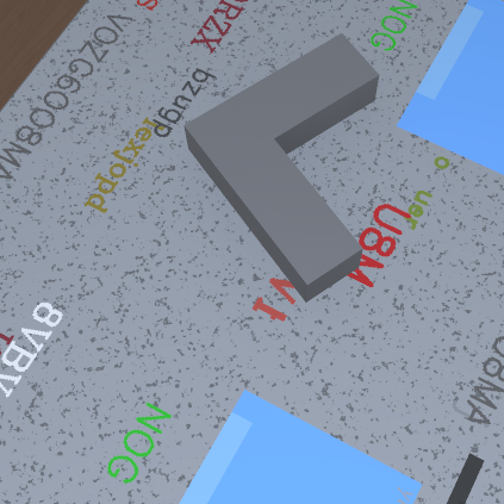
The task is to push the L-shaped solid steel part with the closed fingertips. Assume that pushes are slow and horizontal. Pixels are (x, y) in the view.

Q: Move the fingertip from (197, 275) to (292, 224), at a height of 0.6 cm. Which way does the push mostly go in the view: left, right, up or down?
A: right

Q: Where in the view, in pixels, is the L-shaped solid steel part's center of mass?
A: (285, 156)

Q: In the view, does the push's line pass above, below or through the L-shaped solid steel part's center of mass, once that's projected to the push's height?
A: Below it

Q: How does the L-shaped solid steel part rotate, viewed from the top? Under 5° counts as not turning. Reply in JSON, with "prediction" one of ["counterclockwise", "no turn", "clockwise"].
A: {"prediction": "counterclockwise"}
